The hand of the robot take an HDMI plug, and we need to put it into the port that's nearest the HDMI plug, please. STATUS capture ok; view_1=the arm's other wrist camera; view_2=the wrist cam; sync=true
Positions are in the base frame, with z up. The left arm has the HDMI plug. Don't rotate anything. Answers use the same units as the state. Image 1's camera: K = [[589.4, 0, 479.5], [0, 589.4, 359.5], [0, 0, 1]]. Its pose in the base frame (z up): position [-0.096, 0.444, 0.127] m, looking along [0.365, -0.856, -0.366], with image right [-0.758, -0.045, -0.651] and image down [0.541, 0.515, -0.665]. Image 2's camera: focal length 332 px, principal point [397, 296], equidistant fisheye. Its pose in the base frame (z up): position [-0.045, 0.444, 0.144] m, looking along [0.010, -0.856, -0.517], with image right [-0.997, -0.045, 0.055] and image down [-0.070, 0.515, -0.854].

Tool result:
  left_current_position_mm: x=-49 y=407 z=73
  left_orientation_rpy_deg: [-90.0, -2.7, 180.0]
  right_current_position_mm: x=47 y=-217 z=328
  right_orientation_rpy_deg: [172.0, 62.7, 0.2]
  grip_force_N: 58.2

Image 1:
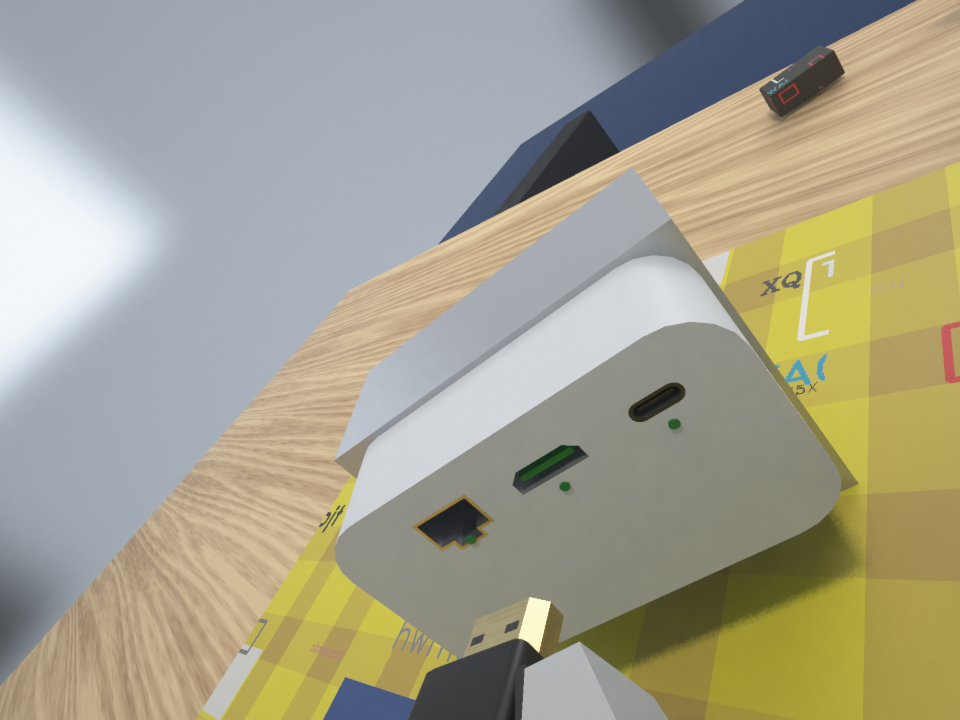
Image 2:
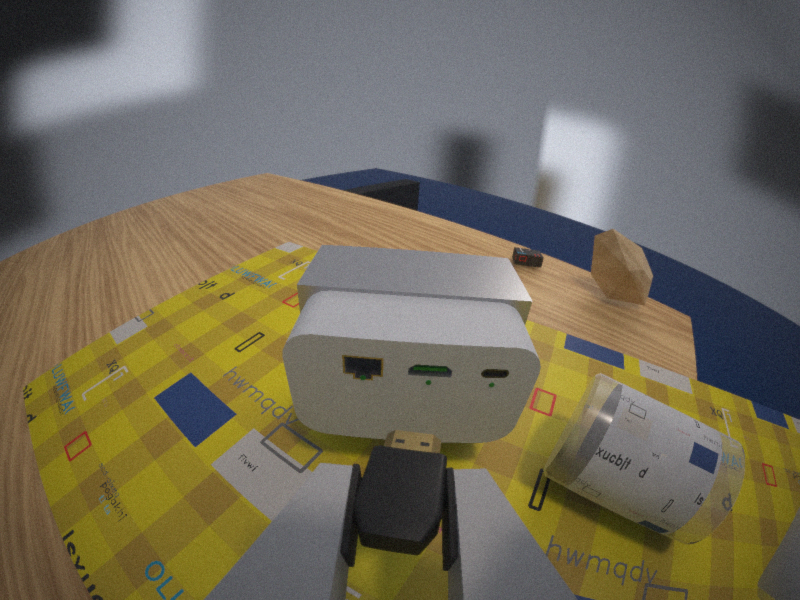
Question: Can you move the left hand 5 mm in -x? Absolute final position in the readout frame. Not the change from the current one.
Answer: x=-54 y=407 z=73
